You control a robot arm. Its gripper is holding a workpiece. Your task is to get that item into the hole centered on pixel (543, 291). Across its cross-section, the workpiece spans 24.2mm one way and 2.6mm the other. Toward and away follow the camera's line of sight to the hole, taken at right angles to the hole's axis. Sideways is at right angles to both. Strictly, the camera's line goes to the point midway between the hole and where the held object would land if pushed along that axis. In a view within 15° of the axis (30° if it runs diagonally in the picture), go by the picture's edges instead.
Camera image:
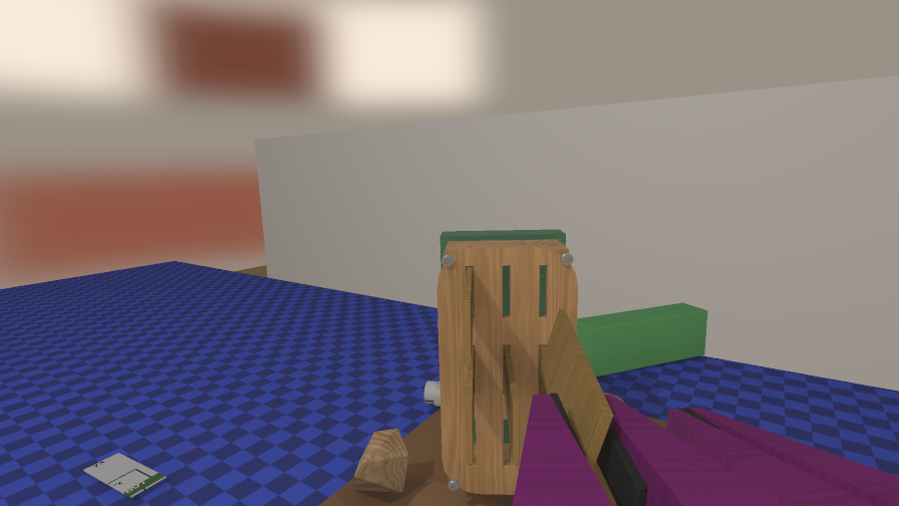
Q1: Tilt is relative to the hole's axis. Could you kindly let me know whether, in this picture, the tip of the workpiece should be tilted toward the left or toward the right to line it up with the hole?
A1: The tip should be tilted toward the left.
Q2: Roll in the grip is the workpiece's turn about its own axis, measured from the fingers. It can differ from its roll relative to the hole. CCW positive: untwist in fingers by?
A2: +16.5°
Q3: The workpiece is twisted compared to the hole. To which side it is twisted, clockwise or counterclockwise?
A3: Clockwise
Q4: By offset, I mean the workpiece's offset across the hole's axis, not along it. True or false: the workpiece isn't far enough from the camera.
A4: False
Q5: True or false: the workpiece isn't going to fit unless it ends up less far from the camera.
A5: True
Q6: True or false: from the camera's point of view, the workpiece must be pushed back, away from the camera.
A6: False
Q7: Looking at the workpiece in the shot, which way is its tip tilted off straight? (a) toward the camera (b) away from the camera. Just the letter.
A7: b
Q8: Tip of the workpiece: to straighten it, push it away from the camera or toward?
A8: Toward
